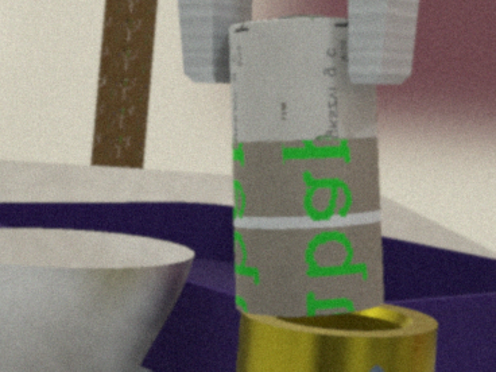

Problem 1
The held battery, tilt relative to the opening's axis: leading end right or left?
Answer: Right
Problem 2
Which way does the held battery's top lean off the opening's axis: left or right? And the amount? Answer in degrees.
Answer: Left, 6°
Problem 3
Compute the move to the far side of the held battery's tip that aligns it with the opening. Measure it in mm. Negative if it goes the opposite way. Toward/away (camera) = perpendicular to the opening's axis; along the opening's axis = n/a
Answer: +37
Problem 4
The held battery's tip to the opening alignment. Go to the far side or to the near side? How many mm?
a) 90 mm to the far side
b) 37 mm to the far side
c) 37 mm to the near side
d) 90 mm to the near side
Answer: b
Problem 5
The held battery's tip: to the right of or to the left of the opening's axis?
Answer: Left
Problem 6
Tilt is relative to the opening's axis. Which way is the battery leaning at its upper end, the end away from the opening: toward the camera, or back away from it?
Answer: Back away from it
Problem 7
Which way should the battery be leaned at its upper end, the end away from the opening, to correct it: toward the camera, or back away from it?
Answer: Toward the camera
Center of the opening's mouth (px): (339, 315)
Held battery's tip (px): (310, 305)
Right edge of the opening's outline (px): (403, 320)
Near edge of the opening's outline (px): (339, 328)
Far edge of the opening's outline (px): (339, 304)
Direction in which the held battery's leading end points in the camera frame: [0.03, 1.00, -0.07]
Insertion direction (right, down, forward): [-0.08, 1.00, -0.04]
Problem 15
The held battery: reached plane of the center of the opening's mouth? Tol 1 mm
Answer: No
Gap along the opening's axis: 8 mm
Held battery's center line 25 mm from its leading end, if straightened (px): (321, 164)
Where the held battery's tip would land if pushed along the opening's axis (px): (306, 352)
